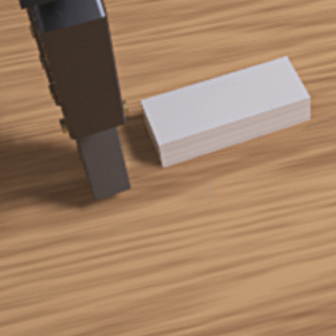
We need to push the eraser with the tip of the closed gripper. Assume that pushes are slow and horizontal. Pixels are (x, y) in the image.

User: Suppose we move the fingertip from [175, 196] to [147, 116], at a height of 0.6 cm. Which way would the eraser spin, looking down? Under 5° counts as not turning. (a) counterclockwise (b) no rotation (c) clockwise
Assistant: c
